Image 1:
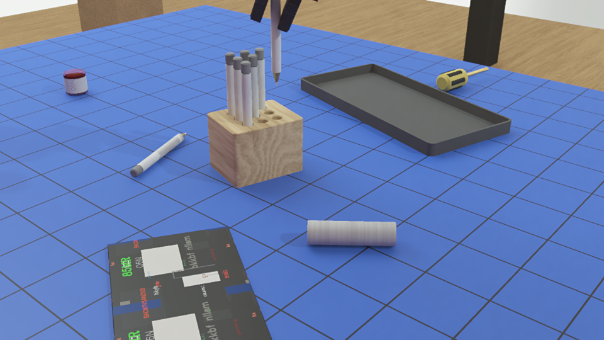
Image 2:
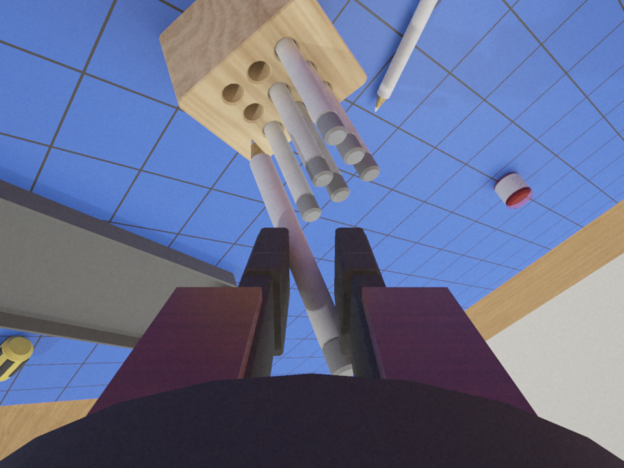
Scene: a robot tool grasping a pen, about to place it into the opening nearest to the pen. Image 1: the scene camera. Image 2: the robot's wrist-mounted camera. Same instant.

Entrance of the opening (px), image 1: (276, 117)
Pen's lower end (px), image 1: (276, 85)
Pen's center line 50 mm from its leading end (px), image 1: (275, 28)
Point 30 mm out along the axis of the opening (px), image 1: (276, 85)
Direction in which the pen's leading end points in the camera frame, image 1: [-0.01, 0.89, 0.45]
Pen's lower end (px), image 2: (251, 140)
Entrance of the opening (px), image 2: (233, 94)
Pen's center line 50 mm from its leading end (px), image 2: (292, 238)
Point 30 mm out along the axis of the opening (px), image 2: (252, 140)
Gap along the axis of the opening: 30.3 mm
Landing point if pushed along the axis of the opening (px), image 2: (232, 94)
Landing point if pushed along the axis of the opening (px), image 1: (277, 117)
